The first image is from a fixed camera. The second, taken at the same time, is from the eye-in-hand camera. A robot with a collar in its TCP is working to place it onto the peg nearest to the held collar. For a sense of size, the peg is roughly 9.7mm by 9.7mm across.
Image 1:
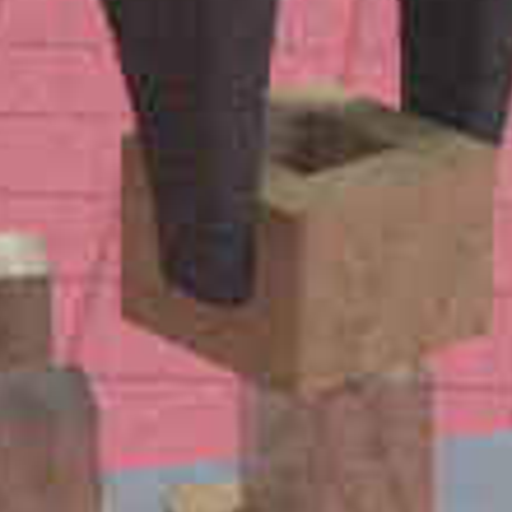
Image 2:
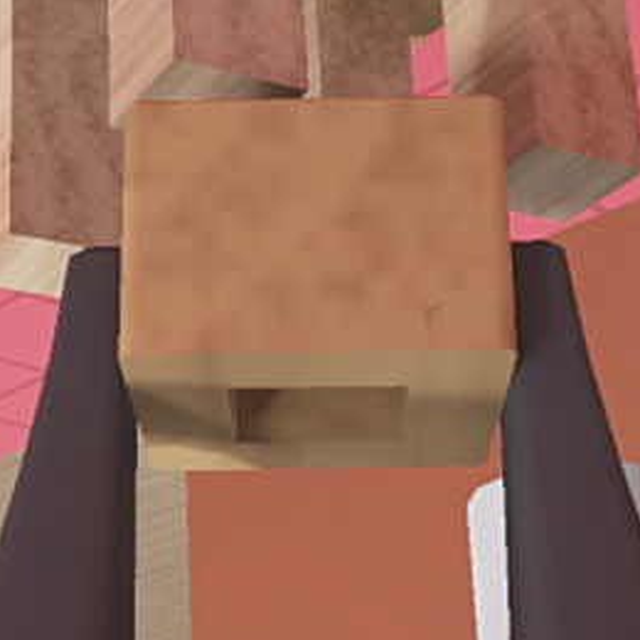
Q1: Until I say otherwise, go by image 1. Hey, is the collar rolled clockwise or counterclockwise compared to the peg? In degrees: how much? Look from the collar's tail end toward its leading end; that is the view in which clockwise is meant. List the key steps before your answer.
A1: Across its leading end, its midline runs from (202, 360) to (403, 290)
Matched to the peg, that would run from (171, 333) to (436, 316)
So it's rolled about 30° counterclockwise
Answer: 30° counterclockwise
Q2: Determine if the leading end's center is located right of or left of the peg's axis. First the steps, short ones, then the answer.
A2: Leading end at (305, 324), peg at (364, 361)
Gap along the axis ≈ 5.6 mm
Pushed straight on, it lands at (305, 385)
Its miss has a component of 59.0 px left
Scale that way ≈ 11.89 px/mm
Offset = 59.0 / 11.89 = 5.0 mm
Answer: Left
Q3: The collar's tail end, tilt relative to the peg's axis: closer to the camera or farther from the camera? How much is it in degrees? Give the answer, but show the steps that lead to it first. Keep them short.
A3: Leading end at (305, 324)
10 mm back along its center line: (307, 213)
If it were straight, that would be at (304, 214)
The difference has a component of 1.5 px farther from the camera
At about 4.92 px/mm, that's 1.5 / 4.92 = 0.3 mm
Its tail end leans asin(0.3 / 10) = 2° that way, so its leading end points closer to the camera
Answer: 2° farther
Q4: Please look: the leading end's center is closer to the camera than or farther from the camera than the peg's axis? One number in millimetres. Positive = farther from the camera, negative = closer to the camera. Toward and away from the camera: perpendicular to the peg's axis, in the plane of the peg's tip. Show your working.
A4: Image 1: leading end at (305, 324), peg at (364, 361)
Image 2: leading end at (314, 179), peg at (208, 108)
Let g be the gap along the axis, d the offset away from image 1's camera, and s the offset to the right in image 1
s ≈ -5.0 mm
In image 1 it looks 3.0 mm out along the axis: 0.9 g + 0.44 d = 3.0
In image 2 it looks 6.7 mm across the axis (right is positive): -0.64 d - 0.77 s = 6.7
Solving: g = 5.5 mm, d = -4.5 mm
Answer: -4.5
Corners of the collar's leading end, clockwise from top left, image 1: (114, 317), (314, 251), (496, 331), (295, 405)
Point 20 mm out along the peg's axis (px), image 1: (365, 143)
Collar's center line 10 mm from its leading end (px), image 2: (316, 323)
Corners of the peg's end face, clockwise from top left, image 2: (173, 58), (309, 90), (239, 154), (110, 126)
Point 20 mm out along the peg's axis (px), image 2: (218, 394)
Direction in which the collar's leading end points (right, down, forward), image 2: [-0.01, -0.94, 0.34]
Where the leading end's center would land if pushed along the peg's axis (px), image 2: (310, 103)
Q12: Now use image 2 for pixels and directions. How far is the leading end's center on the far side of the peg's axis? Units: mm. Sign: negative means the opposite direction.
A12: -0.1
